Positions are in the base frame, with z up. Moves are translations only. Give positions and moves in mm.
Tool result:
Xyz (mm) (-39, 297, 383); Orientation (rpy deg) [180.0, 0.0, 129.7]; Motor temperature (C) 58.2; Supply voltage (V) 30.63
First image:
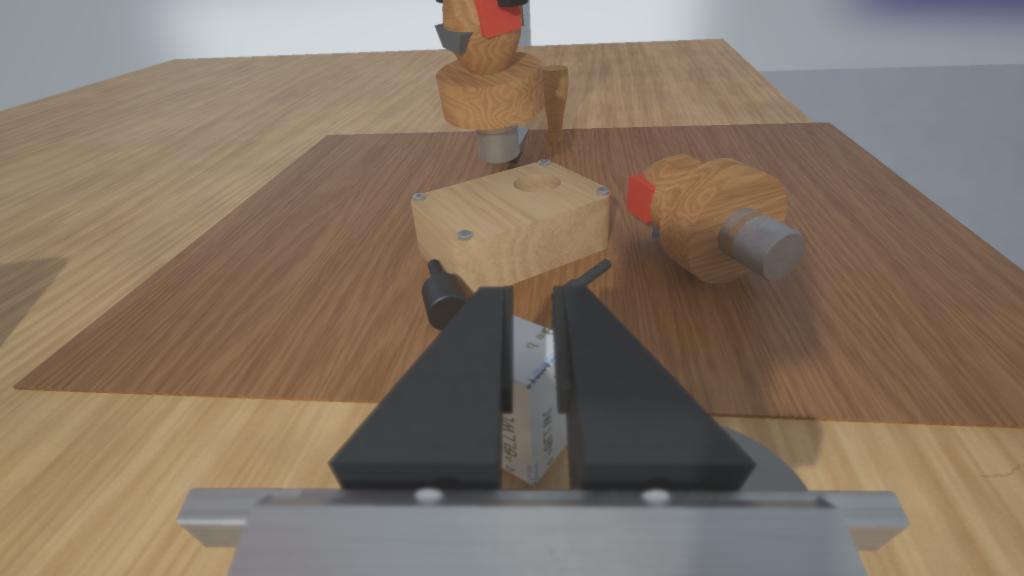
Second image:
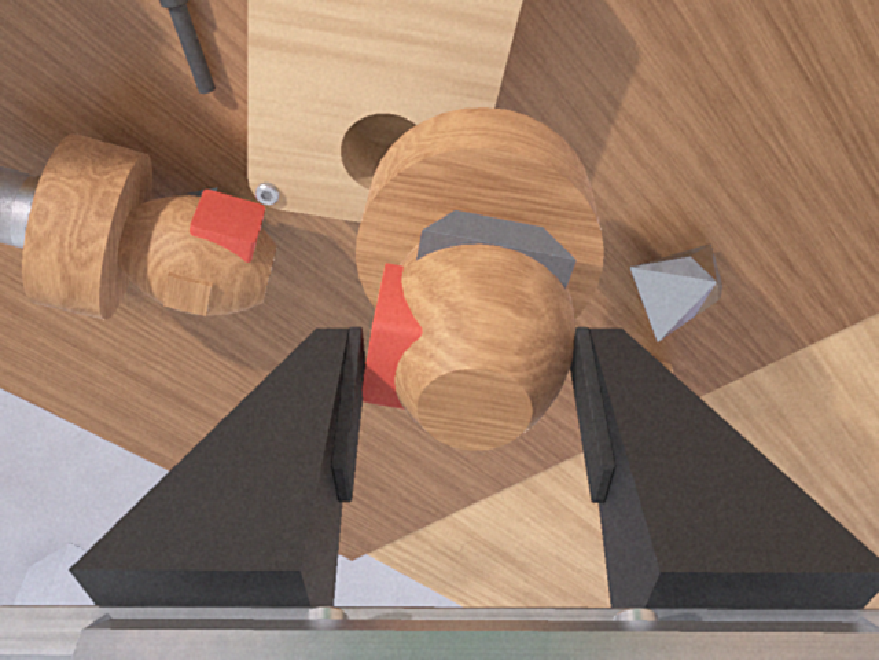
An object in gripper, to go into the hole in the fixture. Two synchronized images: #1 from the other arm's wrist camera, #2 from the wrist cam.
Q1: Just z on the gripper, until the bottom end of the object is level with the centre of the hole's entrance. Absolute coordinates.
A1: (-39, 297, 373)
